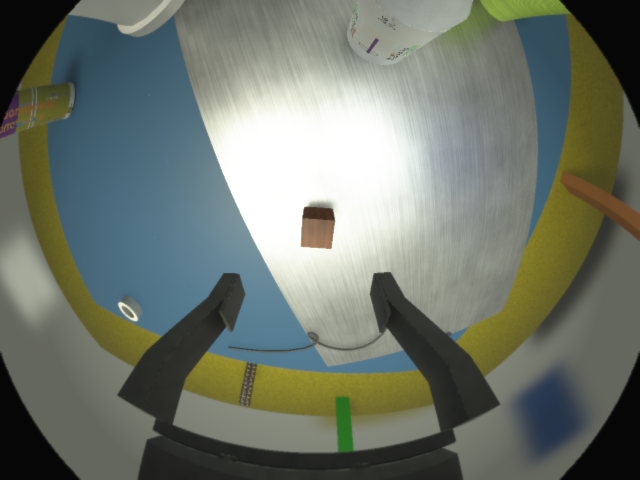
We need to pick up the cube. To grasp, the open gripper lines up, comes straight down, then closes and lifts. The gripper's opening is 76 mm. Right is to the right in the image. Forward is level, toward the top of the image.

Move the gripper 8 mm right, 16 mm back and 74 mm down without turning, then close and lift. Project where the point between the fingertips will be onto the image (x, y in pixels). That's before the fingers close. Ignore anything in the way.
[319, 243]

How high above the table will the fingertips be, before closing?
11 mm

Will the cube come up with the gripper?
Yes.
